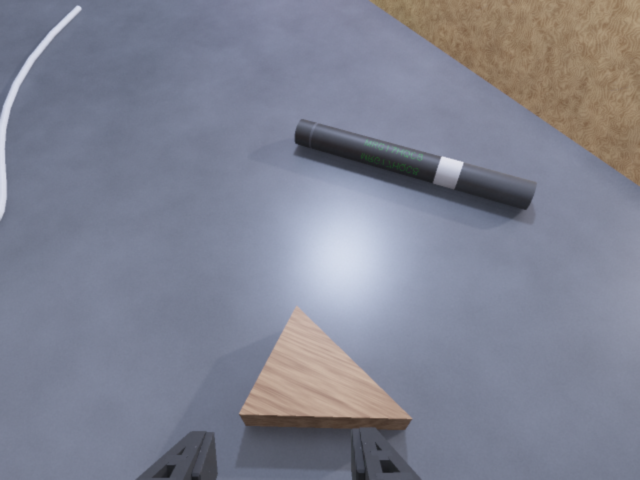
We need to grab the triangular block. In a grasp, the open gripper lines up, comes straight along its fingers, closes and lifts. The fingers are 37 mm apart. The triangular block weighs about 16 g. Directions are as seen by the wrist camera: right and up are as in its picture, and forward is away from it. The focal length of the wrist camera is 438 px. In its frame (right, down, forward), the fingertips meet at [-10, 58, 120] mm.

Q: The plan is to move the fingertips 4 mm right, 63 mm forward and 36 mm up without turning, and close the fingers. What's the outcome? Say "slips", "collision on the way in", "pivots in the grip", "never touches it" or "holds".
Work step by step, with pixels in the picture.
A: Open fingertips: [260, 294] and [349, 292]
Their height above the table: 28 mm
Way in: clear.
Between the pads: nothing. They close 6 mm to the side of it.
Answer: never touches it
